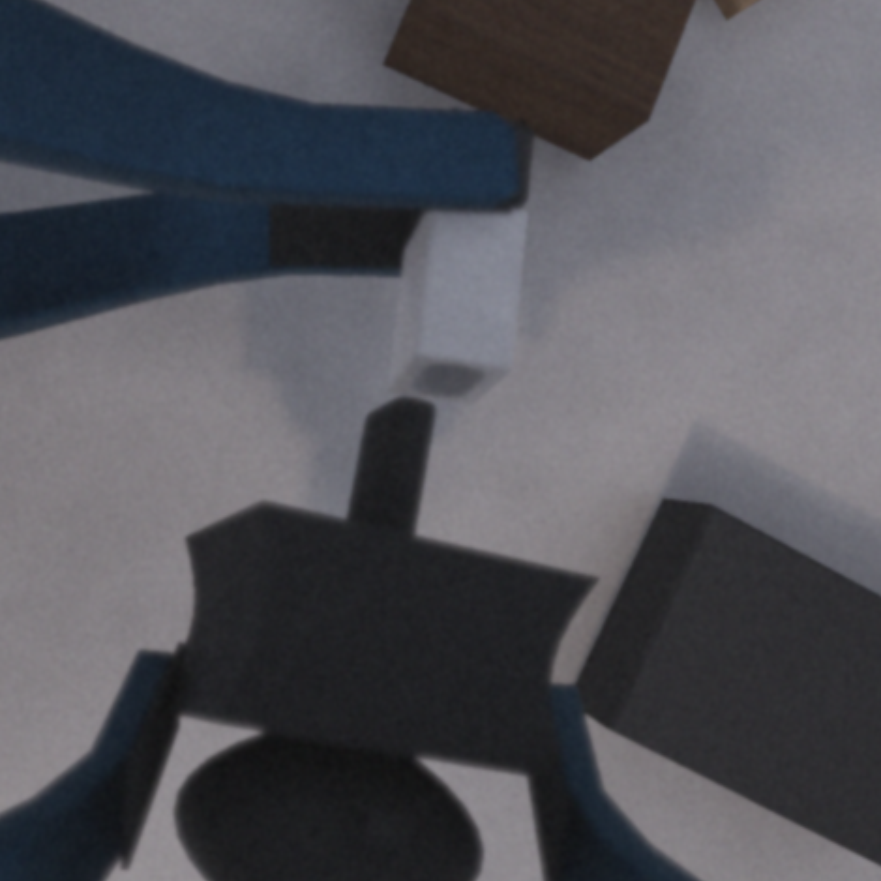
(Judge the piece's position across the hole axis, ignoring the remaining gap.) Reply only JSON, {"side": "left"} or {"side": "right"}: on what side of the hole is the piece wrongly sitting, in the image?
{"side": "left"}
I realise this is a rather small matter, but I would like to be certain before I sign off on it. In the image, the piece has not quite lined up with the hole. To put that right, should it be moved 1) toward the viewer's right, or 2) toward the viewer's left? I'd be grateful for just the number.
1
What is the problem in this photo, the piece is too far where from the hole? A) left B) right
A
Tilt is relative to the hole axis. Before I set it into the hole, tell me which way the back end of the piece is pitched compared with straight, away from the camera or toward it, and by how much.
Toward the camera by 3°
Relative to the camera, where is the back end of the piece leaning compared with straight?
Toward the camera
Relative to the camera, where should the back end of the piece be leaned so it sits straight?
Away from the camera
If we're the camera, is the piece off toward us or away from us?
away from us
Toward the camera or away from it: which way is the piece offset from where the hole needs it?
Away
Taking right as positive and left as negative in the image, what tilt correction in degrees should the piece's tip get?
-3°
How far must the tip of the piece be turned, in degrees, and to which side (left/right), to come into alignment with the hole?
3 degrees, left
